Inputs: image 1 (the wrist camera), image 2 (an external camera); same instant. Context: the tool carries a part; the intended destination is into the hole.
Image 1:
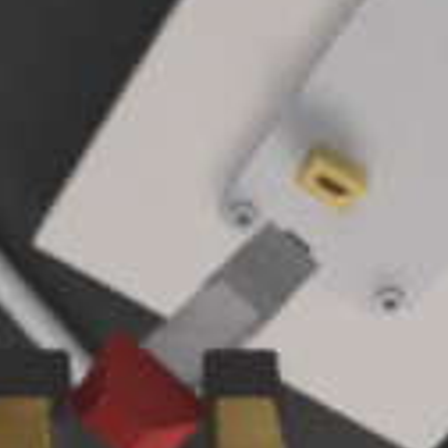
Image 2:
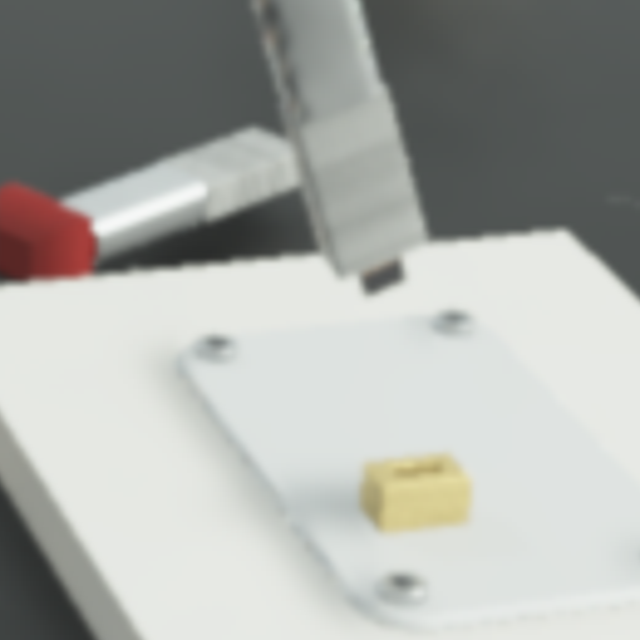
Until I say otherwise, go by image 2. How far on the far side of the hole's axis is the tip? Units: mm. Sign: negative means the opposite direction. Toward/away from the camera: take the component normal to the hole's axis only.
-1.9
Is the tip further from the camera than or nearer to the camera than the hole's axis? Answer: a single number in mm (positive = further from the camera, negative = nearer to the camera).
-1.9
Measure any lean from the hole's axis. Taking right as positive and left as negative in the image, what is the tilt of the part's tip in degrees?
16°
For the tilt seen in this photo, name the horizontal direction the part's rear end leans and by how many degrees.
Left, 16°
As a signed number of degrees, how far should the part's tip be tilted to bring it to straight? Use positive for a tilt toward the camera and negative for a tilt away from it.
+13°
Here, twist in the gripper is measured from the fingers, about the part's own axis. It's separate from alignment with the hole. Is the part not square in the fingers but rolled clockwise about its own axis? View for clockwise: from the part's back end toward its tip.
Yes
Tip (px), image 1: (298, 241)
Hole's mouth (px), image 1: (332, 187)
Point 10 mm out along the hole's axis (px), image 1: (330, 217)
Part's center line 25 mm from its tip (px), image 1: (231, 309)
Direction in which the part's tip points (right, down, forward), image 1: [0.45, -0.48, 0.75]
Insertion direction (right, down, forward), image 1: [0.12, -0.63, 0.77]
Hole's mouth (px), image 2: (418, 468)
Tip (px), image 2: (385, 287)
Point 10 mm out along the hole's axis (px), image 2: (424, 389)
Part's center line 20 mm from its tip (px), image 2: (344, 142)
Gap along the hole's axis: 23.1 mm
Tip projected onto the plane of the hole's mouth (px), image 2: (371, 471)
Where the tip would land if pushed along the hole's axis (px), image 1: (306, 169)
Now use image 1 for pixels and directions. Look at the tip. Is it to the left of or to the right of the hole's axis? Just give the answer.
Left
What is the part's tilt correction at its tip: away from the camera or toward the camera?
The tip needs 6° toward the camera.
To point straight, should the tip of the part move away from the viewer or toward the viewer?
toward
